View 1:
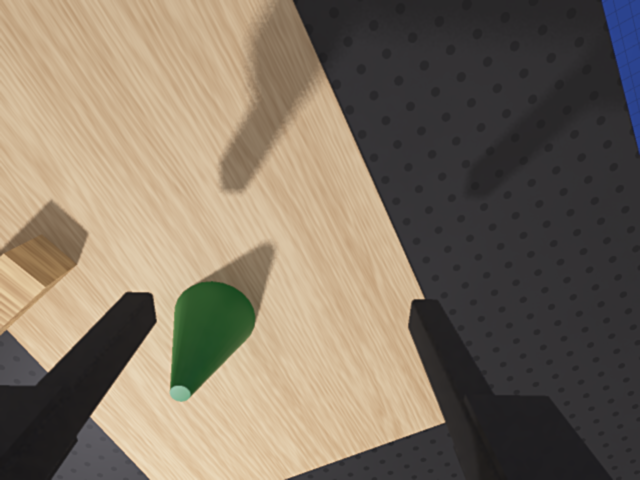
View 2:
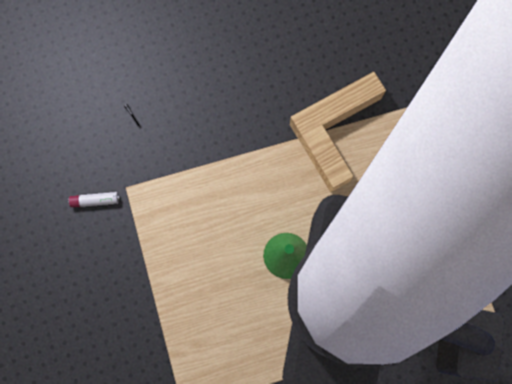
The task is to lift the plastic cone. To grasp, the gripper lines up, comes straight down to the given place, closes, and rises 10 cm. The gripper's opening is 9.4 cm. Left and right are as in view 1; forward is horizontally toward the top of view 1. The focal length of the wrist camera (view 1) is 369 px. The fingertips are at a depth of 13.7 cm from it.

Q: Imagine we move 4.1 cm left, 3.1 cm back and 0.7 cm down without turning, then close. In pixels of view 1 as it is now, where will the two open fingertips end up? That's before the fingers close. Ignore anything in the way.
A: (75, 365) and (302, 370)

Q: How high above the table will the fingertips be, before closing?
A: 4.3 cm

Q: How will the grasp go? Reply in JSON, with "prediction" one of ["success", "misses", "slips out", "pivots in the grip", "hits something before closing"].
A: {"prediction": "success"}

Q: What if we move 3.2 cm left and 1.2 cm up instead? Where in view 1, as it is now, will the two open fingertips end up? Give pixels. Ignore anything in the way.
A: (47, 326) and (324, 333)

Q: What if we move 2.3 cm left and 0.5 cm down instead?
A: (99, 302) and (345, 308)

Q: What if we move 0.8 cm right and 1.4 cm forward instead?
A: (170, 274) and (433, 280)

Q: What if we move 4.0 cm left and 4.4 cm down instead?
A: (109, 259) and (305, 264)
